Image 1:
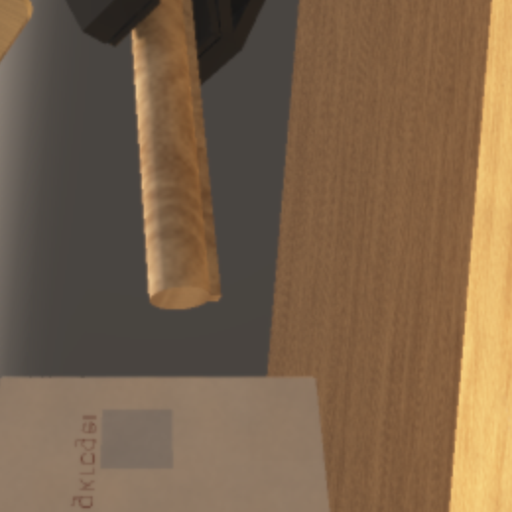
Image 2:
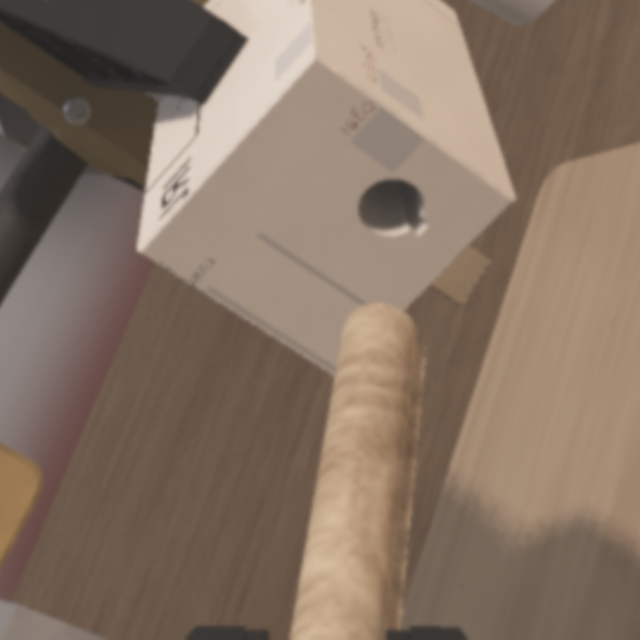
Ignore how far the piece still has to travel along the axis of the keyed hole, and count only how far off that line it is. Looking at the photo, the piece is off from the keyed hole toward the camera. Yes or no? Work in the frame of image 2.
No

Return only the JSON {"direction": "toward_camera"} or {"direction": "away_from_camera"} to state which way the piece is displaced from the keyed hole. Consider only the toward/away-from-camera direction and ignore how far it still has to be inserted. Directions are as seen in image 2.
{"direction": "away_from_camera"}

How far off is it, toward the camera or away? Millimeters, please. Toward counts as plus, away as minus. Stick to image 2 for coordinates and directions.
-1 mm

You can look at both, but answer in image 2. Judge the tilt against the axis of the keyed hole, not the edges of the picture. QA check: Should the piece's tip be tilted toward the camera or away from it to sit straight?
The tip should be tilted 4.8° away from the camera.

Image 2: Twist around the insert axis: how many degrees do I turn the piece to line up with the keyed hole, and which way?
10.0°, clockwise

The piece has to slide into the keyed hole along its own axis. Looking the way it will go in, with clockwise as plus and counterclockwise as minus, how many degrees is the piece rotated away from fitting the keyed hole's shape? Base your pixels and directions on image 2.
-10.0°

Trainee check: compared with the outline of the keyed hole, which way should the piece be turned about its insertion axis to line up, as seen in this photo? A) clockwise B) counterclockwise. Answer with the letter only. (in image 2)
A

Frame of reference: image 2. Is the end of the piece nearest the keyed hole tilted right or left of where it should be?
right

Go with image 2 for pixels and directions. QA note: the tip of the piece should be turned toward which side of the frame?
Left

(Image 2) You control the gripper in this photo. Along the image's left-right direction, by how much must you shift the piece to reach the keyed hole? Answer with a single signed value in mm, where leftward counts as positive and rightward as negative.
-3 mm

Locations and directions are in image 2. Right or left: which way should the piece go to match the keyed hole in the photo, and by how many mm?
Right, 3 mm

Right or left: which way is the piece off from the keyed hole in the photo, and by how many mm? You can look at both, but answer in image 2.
Left, 3 mm
